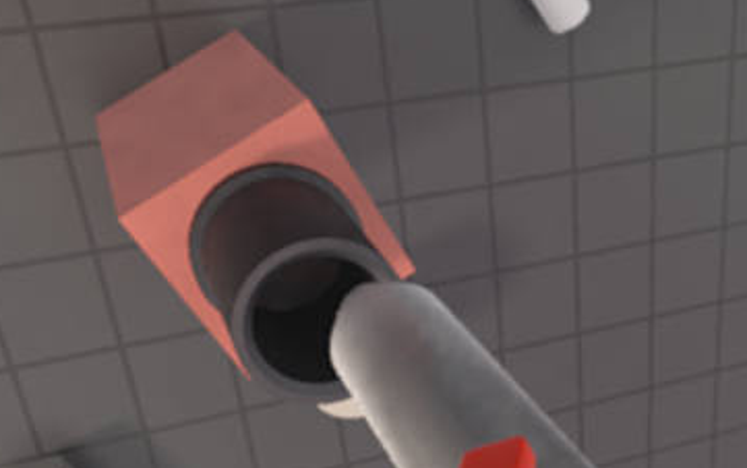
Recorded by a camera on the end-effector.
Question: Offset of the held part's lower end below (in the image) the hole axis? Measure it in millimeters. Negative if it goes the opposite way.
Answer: -3.8
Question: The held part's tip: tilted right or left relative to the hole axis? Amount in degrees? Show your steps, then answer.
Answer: Tip at [371, 313]
30 mm back along its center line: [430, 391]
If it were straight, that would be at [426, 390]
The difference has a component of 4.6 px right
At about 6.77 px/mm, that's 4.6 / 6.77 = 0.7 mm
Its tail end leans asin(0.7 / 30) = 1° that way, so its tip points left
So: 1° left
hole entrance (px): [324, 324]
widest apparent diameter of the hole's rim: 141 px
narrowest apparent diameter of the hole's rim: 127 px
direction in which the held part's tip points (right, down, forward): [-0.43, -0.46, 0.78]
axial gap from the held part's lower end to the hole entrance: 7.1 mm
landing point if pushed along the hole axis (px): [360, 298]
